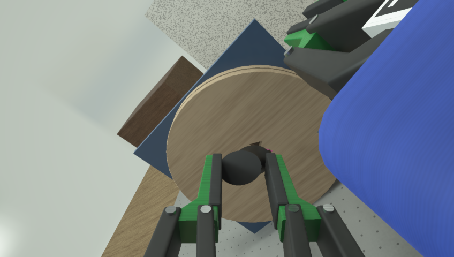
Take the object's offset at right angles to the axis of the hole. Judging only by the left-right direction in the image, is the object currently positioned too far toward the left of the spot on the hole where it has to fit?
No
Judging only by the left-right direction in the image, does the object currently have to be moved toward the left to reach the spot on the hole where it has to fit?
Yes
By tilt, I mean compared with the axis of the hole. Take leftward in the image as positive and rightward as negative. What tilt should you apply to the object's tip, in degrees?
17°
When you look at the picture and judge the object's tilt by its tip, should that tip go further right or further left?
The tip should go further left.
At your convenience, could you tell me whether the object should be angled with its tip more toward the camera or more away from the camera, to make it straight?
Toward
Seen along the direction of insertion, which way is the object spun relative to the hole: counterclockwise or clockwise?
It's spun clockwise.
